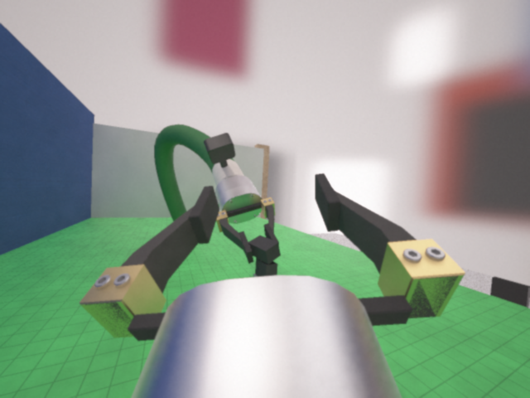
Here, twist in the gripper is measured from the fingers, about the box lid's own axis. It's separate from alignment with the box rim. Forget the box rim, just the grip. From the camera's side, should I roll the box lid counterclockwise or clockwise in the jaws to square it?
clockwise

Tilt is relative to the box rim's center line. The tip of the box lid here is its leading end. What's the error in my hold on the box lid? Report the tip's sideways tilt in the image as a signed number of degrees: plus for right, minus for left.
13°

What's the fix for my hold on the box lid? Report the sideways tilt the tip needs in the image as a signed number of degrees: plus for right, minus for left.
-13°

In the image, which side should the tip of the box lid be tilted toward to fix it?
Left

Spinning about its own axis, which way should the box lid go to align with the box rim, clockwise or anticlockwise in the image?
It should go clockwise.

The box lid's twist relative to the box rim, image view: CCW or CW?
CCW

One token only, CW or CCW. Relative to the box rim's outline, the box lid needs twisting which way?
CW

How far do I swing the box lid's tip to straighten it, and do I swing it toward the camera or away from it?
17°, toward the camera

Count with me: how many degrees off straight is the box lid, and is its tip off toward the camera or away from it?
17 degrees, away from the camera.

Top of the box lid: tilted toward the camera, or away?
Toward
